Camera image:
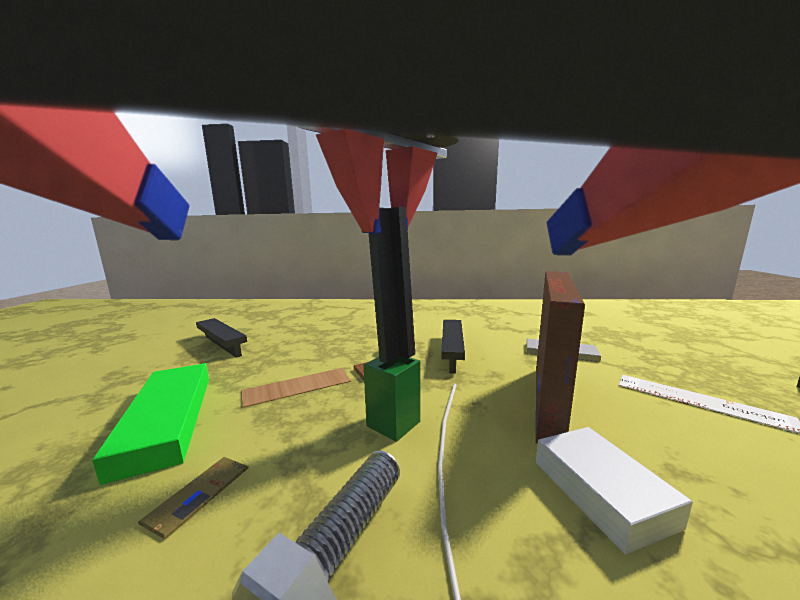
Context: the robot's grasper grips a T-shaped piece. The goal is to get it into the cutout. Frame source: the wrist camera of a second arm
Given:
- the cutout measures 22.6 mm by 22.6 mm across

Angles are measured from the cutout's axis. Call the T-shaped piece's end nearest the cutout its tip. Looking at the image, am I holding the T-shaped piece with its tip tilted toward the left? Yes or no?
No
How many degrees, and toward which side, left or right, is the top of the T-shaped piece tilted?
3 degrees, left
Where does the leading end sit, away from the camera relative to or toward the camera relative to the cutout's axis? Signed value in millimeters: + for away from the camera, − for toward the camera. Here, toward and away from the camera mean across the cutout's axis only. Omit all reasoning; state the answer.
1.3
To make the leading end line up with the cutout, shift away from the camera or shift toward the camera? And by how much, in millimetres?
toward, 1.3 mm
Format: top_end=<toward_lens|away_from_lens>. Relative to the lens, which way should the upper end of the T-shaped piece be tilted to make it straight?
top_end=toward_lens
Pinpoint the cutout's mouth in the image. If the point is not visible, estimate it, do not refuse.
[392, 362]
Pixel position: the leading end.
[393, 356]
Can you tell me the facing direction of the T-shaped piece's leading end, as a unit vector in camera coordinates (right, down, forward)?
[0.07, 0.98, 0.19]
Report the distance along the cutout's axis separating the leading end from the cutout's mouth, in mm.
3.2 mm
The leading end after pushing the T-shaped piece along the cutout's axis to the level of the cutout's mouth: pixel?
[393, 361]
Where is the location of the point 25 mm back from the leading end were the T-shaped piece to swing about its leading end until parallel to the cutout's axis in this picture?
[392, 323]
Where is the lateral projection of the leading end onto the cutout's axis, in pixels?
[392, 357]
